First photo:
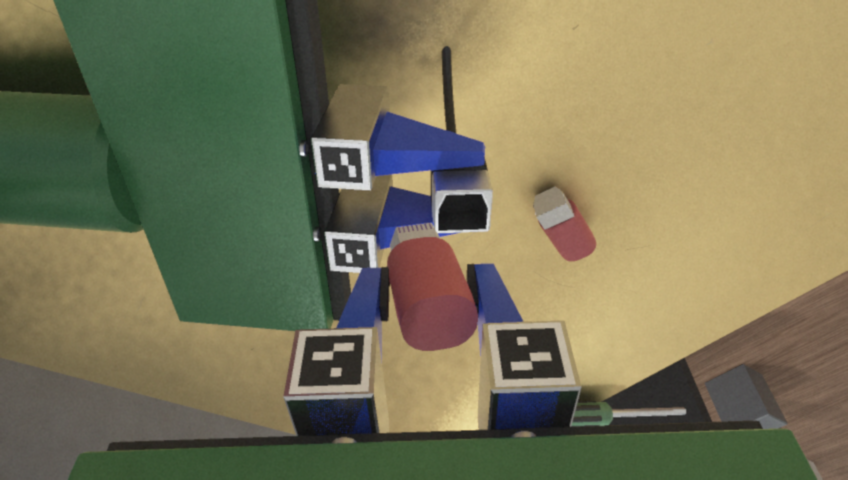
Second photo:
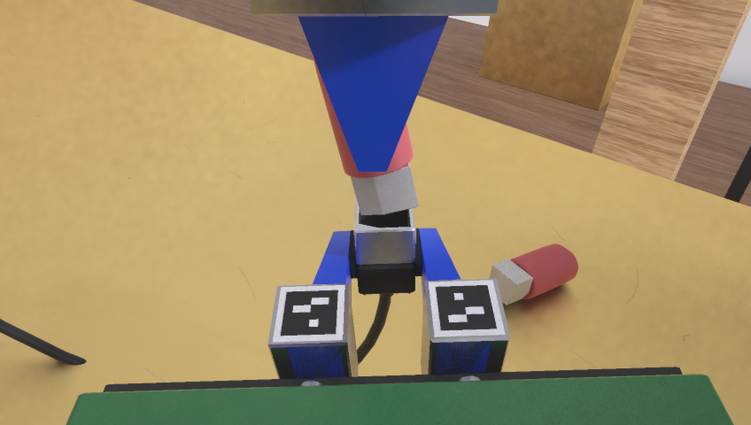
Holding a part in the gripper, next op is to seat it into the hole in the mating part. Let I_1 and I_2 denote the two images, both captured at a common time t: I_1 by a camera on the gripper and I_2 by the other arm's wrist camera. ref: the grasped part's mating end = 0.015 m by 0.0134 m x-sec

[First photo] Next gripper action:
Swing the part's back end 8° left and 10° to the far side, pivoting on its tip. Turn it 2° clockwise, as seen from its back end. Move the part 15.5 mm right. Then slide it straight in.

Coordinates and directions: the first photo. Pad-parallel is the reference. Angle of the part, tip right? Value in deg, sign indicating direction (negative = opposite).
-8
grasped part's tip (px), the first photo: (415, 244)
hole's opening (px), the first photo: (463, 212)
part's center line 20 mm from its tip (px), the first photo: (426, 280)
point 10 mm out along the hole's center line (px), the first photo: (466, 232)
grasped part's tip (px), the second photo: (388, 199)
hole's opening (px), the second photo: (384, 211)
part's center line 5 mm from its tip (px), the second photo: (383, 181)
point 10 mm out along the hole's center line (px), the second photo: (382, 180)
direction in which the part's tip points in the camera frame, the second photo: [0.23, 0.87, 0.44]
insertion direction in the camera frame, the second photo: [0.04, 0.83, 0.55]
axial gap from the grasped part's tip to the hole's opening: 13.5 mm
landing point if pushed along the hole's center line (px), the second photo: (389, 245)
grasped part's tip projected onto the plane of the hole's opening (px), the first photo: (413, 217)
